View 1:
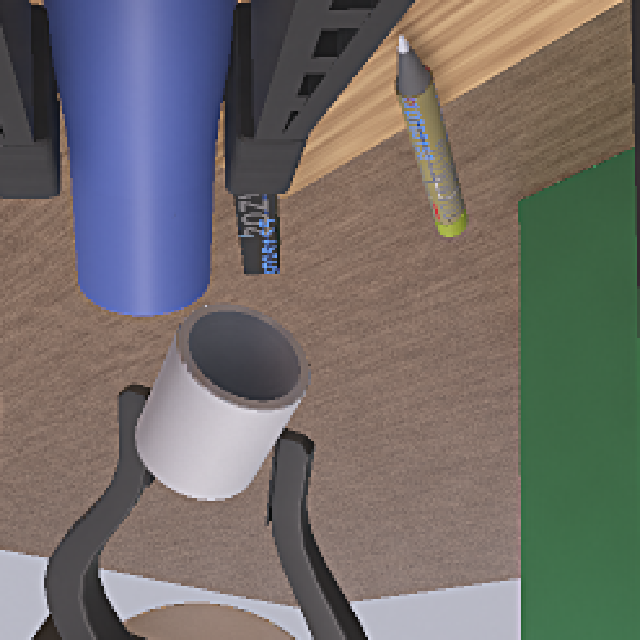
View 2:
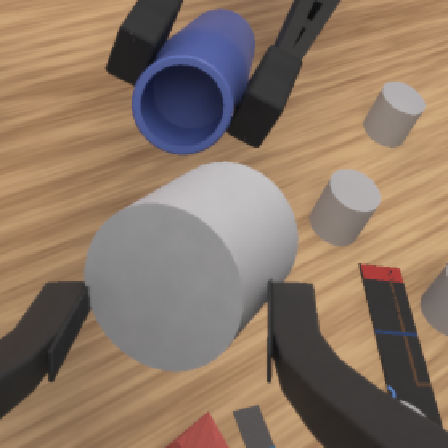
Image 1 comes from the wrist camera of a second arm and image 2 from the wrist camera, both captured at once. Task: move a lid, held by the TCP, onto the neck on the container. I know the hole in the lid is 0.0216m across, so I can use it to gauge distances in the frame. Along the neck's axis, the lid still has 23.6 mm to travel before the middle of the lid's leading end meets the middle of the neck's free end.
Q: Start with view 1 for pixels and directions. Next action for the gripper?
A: Swing the lid's rear end 17.4° right and 7.4° towards the camera, pivoting on its leading end. Move the lid 17.3 mm left and 12.9 mm towards the camera. Then guide it straight on.
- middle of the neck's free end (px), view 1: (144, 278)
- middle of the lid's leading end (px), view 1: (244, 354)
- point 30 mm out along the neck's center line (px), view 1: (146, 426)
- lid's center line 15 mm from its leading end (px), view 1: (216, 408)
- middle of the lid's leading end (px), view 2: (229, 232)
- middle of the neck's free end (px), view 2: (182, 105)
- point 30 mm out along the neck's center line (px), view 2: (162, 137)
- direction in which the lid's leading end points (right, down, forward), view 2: [0.32, -0.15, 0.94]
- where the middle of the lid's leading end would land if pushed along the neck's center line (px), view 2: (235, 194)
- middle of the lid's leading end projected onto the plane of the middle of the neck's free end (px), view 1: (253, 236)
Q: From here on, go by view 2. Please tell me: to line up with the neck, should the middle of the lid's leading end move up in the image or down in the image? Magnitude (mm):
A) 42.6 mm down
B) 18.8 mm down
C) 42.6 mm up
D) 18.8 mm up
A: D
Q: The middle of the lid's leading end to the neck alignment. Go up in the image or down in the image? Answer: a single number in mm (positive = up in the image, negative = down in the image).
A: 18.8
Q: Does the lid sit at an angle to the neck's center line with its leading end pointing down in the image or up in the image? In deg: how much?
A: 0.4° down
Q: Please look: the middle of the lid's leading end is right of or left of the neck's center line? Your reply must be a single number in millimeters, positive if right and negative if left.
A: 10.7
